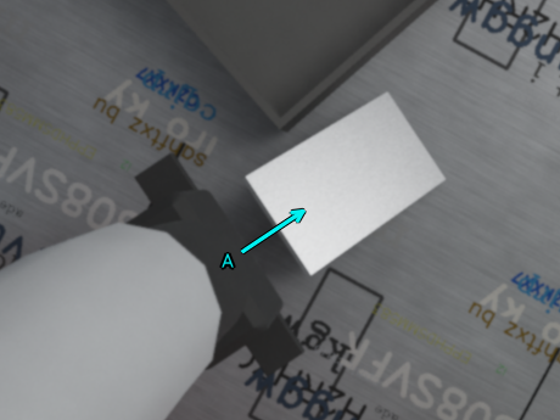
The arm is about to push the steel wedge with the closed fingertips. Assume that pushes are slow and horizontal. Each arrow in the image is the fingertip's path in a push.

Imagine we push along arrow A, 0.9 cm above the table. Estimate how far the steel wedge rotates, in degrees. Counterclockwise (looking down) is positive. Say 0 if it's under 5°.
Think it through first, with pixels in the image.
The push goes from (242, 251) to (302, 211).
In the image, it goes mostly right.
The center of mass is at (330, 192).
The push's line passes through the center of mass.
Pushing right, through the center of mass, slides it with almost no turn.
Answer: 0
